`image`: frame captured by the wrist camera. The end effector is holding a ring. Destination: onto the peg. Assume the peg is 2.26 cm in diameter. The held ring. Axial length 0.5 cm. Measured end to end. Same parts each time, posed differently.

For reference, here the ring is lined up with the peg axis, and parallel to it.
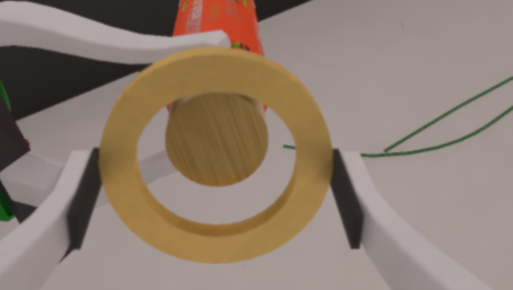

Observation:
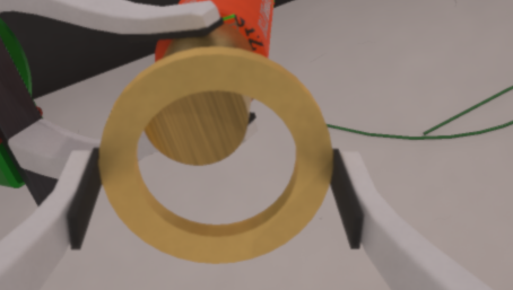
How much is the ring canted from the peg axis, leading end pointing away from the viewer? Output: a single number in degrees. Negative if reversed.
+3.7
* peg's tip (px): [194, 118]

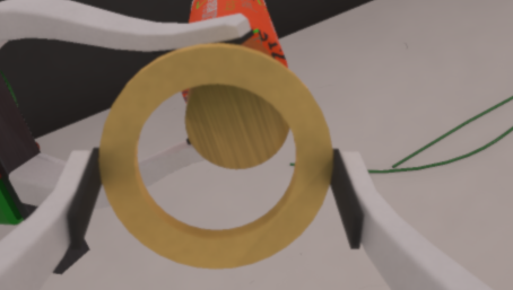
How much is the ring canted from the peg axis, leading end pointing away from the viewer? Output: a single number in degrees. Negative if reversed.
+5.2
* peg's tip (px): [237, 121]

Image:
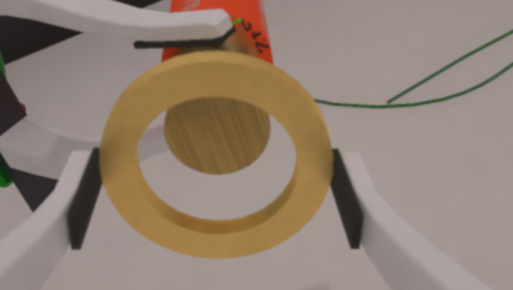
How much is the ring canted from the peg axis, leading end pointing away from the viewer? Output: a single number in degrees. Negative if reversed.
0.0
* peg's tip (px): [217, 130]
